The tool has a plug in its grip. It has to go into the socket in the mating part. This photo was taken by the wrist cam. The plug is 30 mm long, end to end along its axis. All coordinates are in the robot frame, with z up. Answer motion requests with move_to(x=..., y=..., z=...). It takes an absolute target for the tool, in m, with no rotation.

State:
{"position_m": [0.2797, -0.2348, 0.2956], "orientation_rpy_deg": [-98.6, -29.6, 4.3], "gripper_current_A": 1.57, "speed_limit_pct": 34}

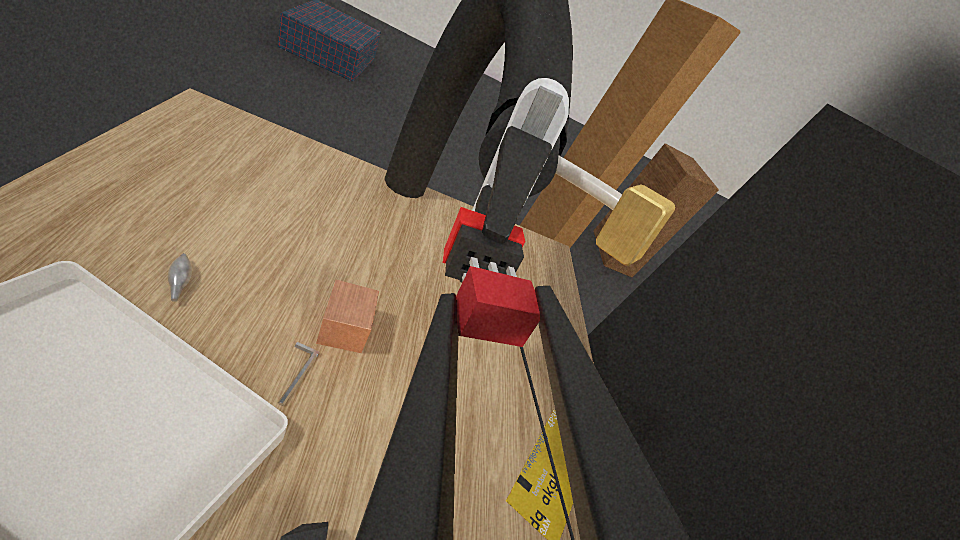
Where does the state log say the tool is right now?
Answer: [0.2797, -0.2348, 0.2956]
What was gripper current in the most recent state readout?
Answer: 1.57 A
